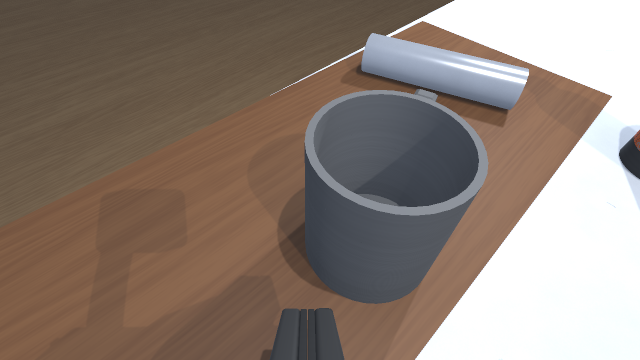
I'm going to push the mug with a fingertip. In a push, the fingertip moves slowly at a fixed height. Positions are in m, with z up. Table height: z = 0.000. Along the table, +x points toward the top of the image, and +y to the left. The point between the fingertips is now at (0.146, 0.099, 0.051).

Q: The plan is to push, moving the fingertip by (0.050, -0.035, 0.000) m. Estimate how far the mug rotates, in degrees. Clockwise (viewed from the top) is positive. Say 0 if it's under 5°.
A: -15
